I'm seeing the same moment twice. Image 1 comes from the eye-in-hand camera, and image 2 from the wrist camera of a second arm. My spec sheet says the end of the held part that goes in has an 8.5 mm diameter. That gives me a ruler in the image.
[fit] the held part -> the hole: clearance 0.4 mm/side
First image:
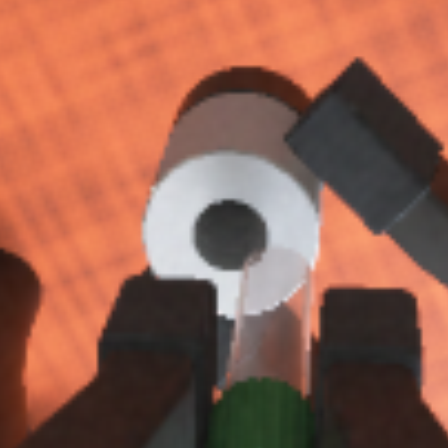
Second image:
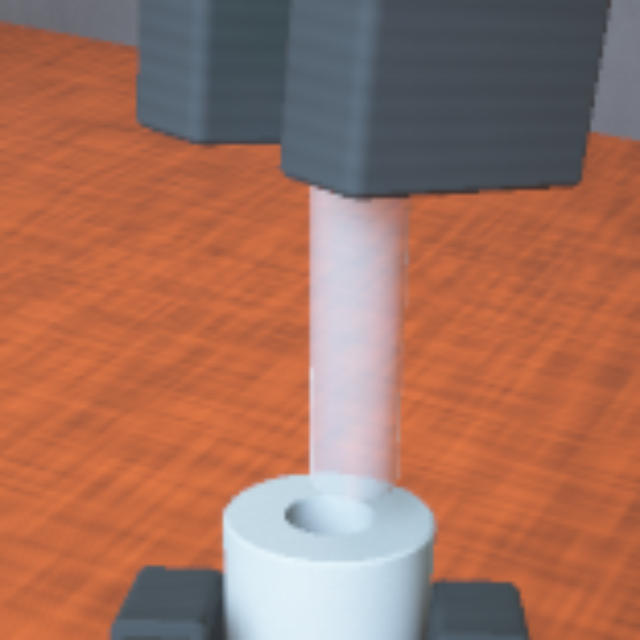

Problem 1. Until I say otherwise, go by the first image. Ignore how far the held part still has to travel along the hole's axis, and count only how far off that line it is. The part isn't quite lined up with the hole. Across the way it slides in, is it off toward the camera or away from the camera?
away
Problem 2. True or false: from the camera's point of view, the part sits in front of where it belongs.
False
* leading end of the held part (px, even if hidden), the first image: (277, 275)
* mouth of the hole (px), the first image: (230, 236)
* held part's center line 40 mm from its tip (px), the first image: (261, 441)
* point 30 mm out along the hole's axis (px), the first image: (210, 341)
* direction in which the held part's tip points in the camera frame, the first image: [0.00, -0.50, 0.87]
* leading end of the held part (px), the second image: (353, 484)
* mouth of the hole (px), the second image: (330, 515)
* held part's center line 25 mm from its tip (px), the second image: (360, 219)
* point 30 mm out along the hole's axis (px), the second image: (337, 214)
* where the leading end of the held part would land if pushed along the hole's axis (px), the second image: (351, 542)
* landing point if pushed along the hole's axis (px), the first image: (279, 255)
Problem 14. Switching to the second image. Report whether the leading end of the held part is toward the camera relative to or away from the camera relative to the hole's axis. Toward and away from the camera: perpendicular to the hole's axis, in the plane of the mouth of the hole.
toward
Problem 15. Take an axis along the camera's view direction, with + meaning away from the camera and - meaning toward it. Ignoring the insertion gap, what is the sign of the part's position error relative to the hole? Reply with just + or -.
-
